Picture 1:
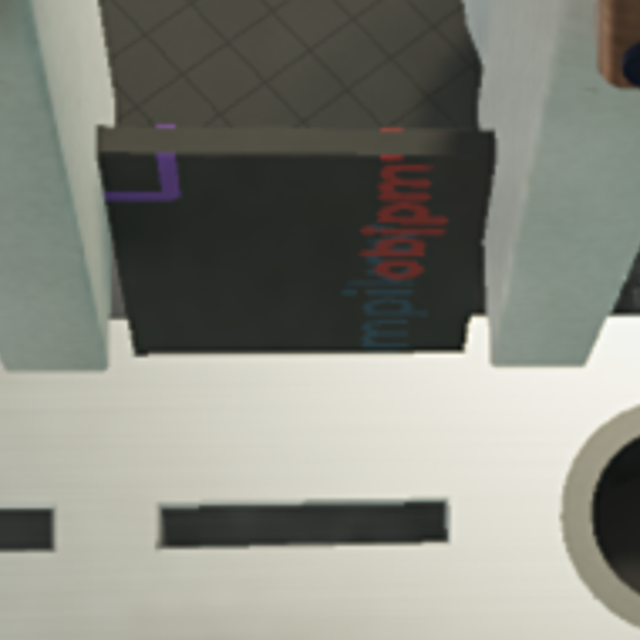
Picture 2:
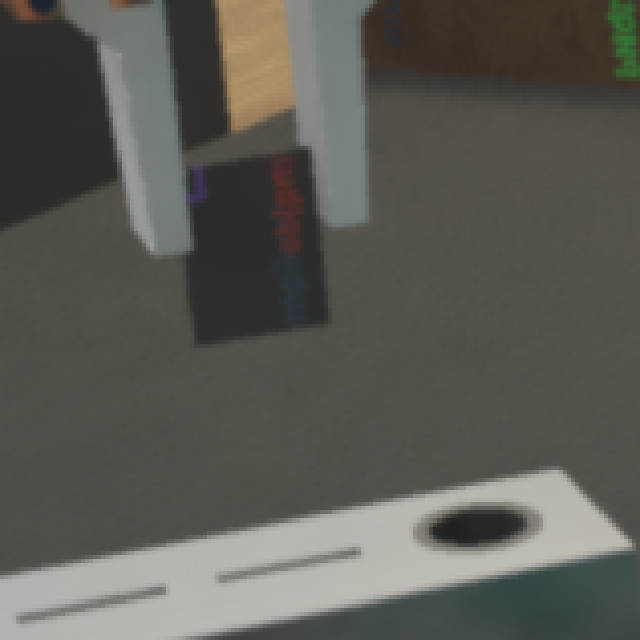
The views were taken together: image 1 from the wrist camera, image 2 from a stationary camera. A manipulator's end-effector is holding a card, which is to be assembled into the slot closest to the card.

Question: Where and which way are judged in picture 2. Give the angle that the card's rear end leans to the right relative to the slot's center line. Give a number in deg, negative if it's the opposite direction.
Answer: 0

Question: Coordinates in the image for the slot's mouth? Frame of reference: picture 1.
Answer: [304, 523]

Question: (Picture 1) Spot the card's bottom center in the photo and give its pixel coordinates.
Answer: [301, 343]

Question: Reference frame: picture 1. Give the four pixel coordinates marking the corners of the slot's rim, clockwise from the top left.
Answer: [160, 505], [446, 500], [447, 540], [159, 546]

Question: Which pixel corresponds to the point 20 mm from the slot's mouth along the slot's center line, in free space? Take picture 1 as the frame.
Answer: [304, 448]

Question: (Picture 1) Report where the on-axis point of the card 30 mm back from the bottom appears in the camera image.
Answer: [299, 156]

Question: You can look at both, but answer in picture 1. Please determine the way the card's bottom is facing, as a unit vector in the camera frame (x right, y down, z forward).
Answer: [-0.15, 0.35, 0.93]

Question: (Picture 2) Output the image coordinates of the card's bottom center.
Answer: [262, 334]

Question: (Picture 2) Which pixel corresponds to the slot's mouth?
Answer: [288, 564]

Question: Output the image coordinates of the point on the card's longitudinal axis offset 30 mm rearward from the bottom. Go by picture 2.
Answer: [243, 168]

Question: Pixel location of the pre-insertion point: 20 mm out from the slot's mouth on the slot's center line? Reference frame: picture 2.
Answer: [277, 460]

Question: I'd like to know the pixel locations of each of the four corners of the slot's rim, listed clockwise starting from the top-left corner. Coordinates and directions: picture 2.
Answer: [215, 575], [356, 547], [361, 554], [220, 582]

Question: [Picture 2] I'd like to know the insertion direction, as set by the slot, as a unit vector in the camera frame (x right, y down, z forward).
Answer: [0.07, 0.95, 0.31]

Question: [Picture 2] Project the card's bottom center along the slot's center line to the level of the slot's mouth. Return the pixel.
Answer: [288, 565]

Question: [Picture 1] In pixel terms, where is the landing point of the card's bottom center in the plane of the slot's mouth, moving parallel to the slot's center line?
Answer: [303, 525]
